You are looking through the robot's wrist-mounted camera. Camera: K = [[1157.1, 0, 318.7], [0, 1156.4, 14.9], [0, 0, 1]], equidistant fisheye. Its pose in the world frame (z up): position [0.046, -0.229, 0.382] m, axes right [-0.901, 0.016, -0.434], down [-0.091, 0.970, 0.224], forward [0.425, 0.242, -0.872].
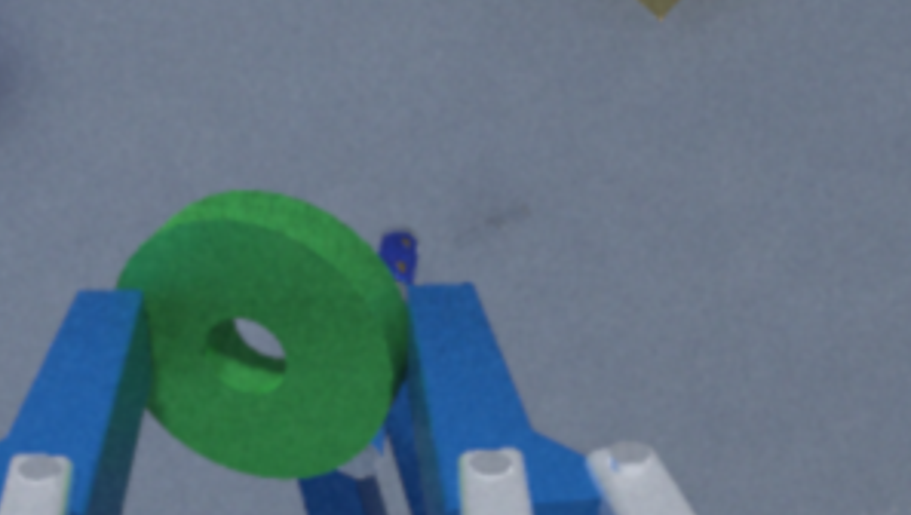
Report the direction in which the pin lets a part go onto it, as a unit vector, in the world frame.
[0.30, -0.01, -0.95]
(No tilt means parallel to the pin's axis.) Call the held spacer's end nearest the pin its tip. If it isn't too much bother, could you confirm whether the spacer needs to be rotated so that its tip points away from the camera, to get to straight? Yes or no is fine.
Yes
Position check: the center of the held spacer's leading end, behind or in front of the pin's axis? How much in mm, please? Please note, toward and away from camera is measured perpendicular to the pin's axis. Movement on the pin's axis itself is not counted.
32.1 mm in front
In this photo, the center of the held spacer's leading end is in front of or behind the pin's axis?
in front
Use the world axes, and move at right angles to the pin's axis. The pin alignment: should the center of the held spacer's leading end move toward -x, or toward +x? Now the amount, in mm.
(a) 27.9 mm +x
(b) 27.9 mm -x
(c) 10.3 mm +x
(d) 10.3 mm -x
d
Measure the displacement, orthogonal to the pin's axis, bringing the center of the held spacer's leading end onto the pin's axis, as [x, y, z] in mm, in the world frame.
[-10.3, 35.6, -3.6]
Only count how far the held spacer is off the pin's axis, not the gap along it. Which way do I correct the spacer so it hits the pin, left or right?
right
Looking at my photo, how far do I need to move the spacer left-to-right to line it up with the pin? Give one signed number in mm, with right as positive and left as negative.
+18.9 mm
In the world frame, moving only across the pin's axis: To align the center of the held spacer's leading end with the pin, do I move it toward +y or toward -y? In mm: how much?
35.6 mm +y
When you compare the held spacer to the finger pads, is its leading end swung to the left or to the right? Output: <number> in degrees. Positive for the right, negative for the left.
20
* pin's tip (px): [357, 463]
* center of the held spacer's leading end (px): [272, 321]
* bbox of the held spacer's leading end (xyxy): [143, 189, 411, 439]
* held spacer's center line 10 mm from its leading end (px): [246, 355]
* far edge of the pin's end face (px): [353, 476]
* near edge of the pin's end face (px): [361, 449]
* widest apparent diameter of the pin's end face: 36 px
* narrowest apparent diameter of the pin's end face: 28 px
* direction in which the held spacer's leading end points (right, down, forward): [0.33, -0.25, 0.91]
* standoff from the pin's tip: 13.7 mm
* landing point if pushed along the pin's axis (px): [288, 279]
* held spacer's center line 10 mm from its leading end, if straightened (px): [259, 356]
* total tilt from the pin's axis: 11 degrees
